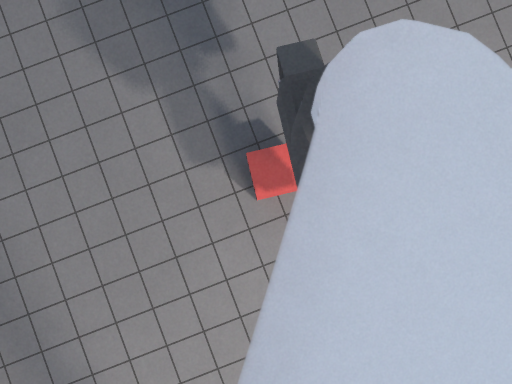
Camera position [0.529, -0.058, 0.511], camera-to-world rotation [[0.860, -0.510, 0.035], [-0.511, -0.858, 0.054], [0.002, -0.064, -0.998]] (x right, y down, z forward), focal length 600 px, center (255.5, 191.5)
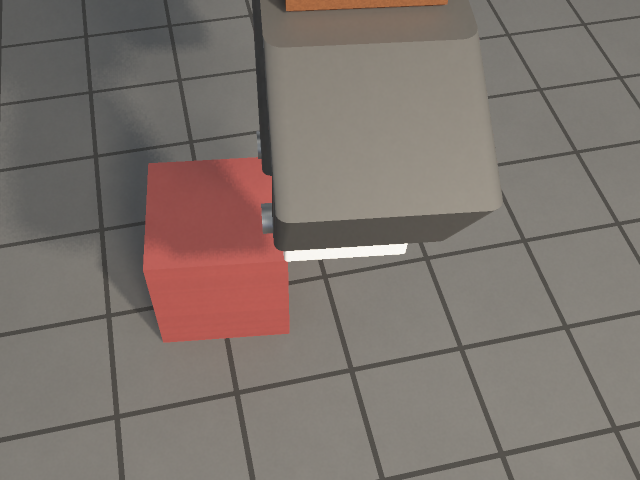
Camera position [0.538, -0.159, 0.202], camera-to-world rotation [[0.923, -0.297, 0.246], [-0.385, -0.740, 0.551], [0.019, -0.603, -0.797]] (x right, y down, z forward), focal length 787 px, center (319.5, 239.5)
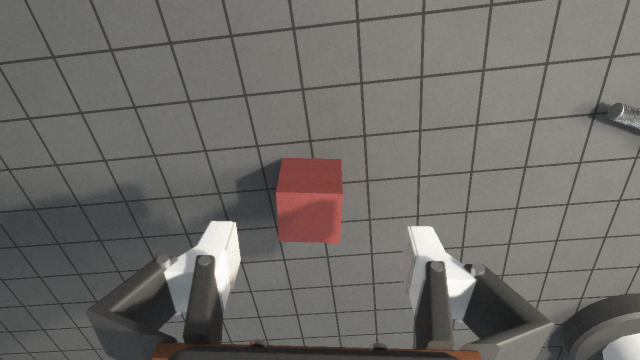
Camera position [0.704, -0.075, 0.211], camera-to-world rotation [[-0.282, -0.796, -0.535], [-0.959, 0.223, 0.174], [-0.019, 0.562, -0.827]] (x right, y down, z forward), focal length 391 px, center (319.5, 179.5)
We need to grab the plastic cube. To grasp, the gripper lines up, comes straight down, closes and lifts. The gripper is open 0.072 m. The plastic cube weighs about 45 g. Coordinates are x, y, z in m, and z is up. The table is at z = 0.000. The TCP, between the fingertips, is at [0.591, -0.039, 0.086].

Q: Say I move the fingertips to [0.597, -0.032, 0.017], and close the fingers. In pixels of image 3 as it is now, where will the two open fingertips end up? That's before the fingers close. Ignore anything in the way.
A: [246, 153] and [371, 156]

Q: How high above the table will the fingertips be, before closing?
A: 0.017 m

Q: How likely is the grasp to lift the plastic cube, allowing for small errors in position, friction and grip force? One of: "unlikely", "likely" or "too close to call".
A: unlikely
